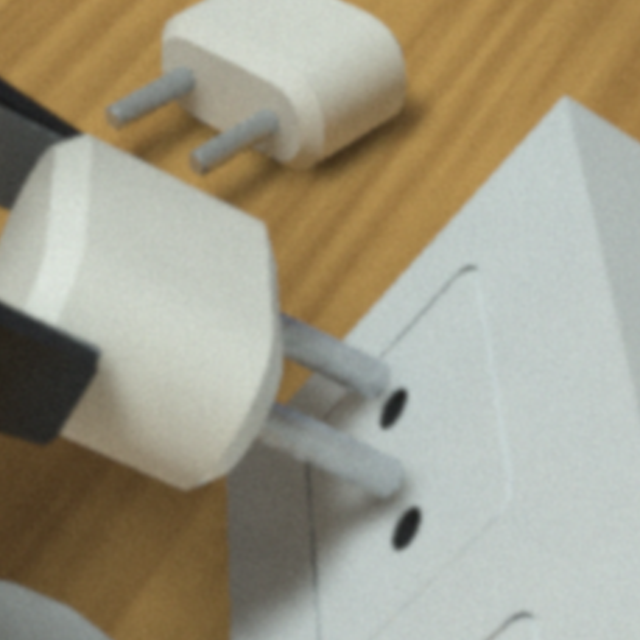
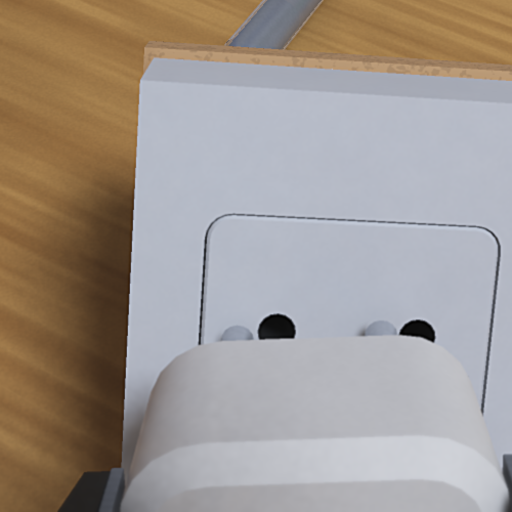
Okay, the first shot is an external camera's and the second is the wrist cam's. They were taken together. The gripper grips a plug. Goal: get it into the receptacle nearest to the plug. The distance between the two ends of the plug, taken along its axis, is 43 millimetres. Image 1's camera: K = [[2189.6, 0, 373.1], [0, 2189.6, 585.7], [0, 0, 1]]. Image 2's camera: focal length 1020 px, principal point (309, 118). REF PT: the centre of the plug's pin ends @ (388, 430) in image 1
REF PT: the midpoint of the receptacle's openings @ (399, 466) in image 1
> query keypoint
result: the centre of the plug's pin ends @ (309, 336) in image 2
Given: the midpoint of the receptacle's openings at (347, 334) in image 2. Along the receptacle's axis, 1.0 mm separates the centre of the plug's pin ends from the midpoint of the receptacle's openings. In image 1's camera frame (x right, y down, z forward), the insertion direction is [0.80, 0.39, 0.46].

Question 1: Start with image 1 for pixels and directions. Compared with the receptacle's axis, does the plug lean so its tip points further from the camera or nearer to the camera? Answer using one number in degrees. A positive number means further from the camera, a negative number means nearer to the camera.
-5.7
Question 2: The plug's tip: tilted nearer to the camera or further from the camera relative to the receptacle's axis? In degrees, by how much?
Nearer, 5.7°
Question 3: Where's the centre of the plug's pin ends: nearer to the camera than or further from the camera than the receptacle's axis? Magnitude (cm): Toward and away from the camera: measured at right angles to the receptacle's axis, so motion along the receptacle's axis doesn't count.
Further, 0.44 cm
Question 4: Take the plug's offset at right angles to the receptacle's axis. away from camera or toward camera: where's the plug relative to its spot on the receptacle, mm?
away from camera, 4.4 mm
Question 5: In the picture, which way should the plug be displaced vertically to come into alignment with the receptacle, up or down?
Down
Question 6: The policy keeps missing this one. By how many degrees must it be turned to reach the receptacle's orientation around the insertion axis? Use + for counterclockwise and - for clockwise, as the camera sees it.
-6.3°
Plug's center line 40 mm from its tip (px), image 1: (50, 268)
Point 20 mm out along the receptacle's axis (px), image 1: (243, 385)
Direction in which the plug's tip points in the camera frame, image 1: [0.85, 0.38, 0.37]
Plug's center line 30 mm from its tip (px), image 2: (313, 466)
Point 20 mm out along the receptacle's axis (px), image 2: (368, 399)
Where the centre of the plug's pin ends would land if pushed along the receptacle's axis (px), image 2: (308, 333)
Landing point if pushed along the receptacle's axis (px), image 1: (396, 434)
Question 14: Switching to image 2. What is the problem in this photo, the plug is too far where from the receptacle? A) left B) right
A
